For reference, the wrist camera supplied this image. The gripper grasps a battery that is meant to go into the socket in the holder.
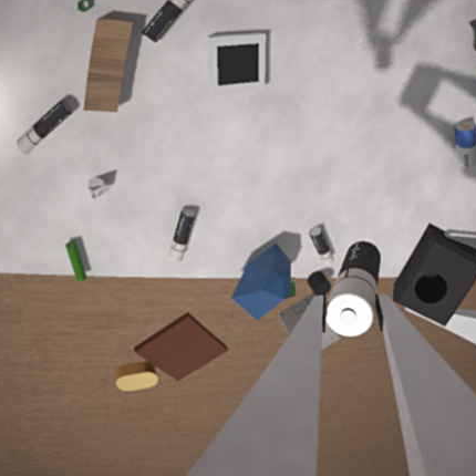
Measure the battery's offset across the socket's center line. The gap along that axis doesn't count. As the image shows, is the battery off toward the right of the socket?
No
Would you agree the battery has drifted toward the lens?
Yes
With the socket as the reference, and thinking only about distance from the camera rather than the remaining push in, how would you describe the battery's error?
Closer to the camera than the target
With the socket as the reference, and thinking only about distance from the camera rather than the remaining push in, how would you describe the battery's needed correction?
Further from the camera
